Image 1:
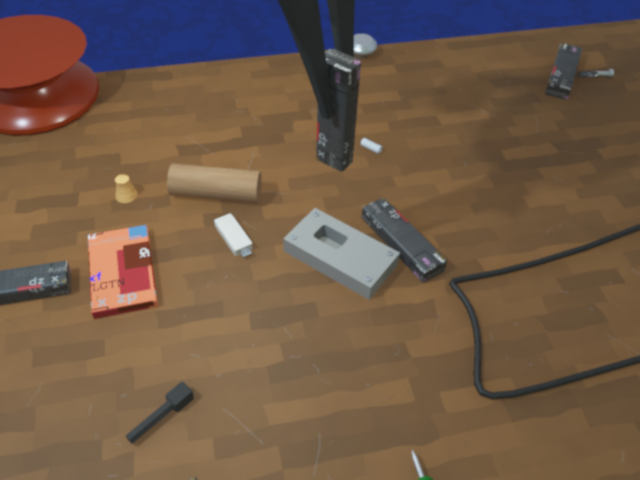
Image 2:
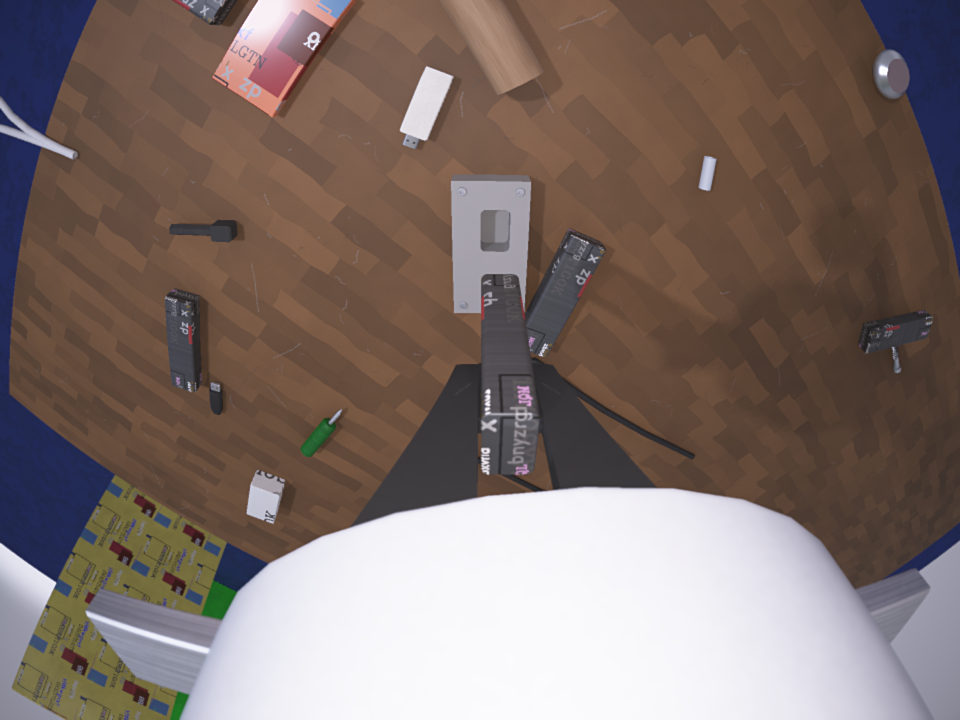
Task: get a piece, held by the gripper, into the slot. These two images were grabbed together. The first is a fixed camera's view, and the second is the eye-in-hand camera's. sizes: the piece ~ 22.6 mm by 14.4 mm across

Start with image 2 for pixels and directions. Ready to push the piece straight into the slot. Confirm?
Yes. It's lined up and straight, so push it straight in.
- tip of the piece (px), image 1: (334, 160)
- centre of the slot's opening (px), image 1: (330, 236)
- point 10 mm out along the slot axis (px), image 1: (331, 228)
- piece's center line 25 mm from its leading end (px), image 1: (335, 131)
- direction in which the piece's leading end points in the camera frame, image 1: [-0.03, 0.67, 0.75]
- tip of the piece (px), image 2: (499, 299)
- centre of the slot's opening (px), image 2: (495, 231)
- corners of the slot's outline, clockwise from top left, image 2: (480, 209), (510, 210), (509, 251), (480, 251)
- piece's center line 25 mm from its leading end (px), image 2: (502, 334)
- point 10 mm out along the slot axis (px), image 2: (495, 237)
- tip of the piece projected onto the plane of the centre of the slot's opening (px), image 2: (494, 230)
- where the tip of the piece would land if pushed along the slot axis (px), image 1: (330, 237)
